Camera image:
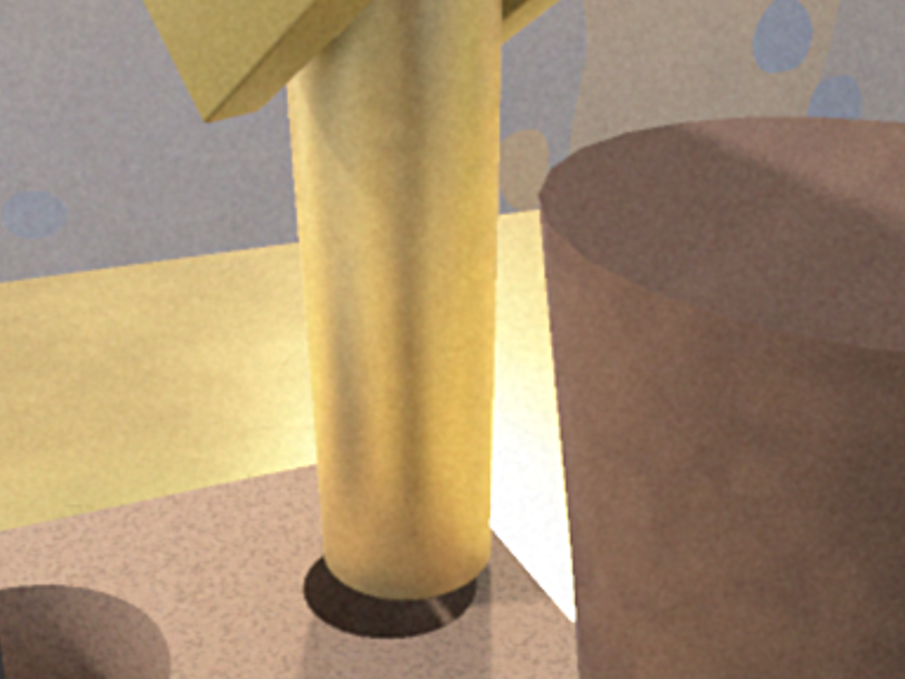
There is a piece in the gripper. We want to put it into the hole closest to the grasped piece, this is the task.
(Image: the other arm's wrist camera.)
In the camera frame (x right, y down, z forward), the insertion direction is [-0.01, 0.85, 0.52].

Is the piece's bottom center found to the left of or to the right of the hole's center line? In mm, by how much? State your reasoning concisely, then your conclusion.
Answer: Bottom at (407, 556), hole at (390, 583)
Gap along the axis ≈ 0.5 mm
Pushed straight in, it lands at (408, 559)
Its miss has a component of 18.1 px to the right
Scale that way ≈ 7.16 px/mm
Offset = 18.1 / 7.16 = 2.5 mm
Answer: right, 2.5 mm
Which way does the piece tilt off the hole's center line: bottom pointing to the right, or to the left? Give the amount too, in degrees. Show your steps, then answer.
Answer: Bottom at (407, 556)
50 mm back along its center line: (398, 221)
If it were straight, that would be at (404, 215)
The difference has a component of 6.7 px to the left
At about 8.42 px/mm, that's 6.7 / 8.42 = 0.8 mm
Its top leans asin(0.8 / 50) = 1° that way, so its bottom points to the right
Answer: right, 1°
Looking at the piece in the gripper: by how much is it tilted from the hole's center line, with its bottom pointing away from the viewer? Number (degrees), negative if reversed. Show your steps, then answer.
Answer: If it were straight, the piece would be seen about 55° from end-on
It's seen about 52° from end-on
Its top leans 55 - 52 = 3° toward the viewer, so its bottom points away from the viewer
Answer: 3
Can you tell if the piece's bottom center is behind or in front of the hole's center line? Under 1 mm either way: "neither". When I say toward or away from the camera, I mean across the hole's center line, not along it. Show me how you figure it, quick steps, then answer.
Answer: Bottom at (407, 556), hole at (390, 583)
Gap along the axis ≈ 0.5 mm
Pushed straight in, it lands at (408, 559)
Its miss has a component of 23.5 px away from the viewer
Scale that way ≈ 4.23 px/mm
Offset = 23.5 / 4.23 = 5.6 mm
Answer: behind
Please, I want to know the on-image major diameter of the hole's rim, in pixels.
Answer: 174 px
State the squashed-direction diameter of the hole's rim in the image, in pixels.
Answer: 104 px
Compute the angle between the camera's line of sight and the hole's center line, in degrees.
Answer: 53°
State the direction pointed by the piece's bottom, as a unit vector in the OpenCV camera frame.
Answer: [0.00, 0.83, 0.56]
